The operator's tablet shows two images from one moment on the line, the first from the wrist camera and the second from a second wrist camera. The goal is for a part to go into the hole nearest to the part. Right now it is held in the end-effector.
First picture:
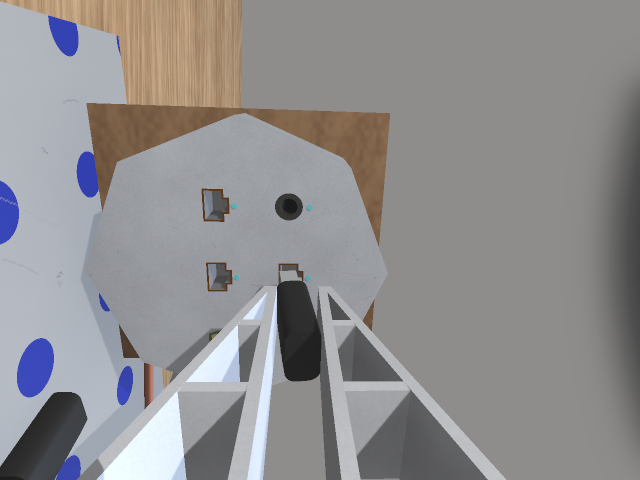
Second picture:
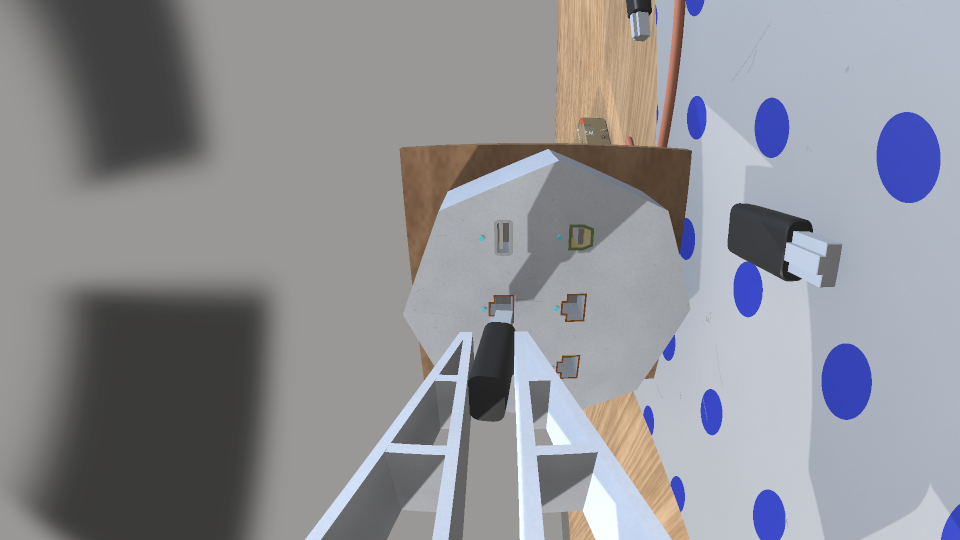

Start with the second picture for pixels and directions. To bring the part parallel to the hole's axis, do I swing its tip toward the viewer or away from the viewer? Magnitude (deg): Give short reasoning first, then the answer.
If it were straight, the part would be seen about 32° from end-on
It's seen about 30° from end-on
Its back end leans 32 - 30 = 2° toward the viewer, so its tip points away from the viewer
Final answer: 2° toward

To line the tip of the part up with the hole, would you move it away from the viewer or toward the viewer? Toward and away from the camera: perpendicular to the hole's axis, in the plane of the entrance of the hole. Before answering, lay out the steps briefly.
The second picture: tip at [504, 323], hole at [504, 309]
The first picture: tip at [287, 283], hole at [288, 277]
Let g be the gap along the axis, d the offset away from the second picture's camera, and s the offset to the right in the second picture
s ≈ 0.0 mm
In the second picture it looks 5.5 mm out along the axis: 0.5 g + 0.87 d = 5.5
In the first picture it looks 2.2 mm out along the axis: 0.41 g - 0.91 d + 0.08 s = 2.2
Solving: g = 8.5 mm, d = 1.4 mm
Final answer: Toward

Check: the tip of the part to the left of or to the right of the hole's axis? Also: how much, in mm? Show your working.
Tip at [504, 323], hole at [504, 309]
Gap along the axis ≈ 8.6 mm
Pushed straight in, it lands at [504, 312]
Its miss has a component of 0.0 px to the right
Scale that way ≈ 2.41 px/mm
Offset = 0.0 / 2.41 = 0.0 mm
Final answer: 0.0 mm
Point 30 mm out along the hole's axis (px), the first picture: [285, 312]
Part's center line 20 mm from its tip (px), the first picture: [293, 308]
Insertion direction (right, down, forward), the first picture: [-0.05, -0.32, 0.95]
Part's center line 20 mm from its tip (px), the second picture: [498, 350]
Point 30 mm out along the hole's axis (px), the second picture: [505, 351]
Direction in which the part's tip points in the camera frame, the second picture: [0.17, -0.38, 0.91]
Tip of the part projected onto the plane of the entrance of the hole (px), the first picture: [288, 274]
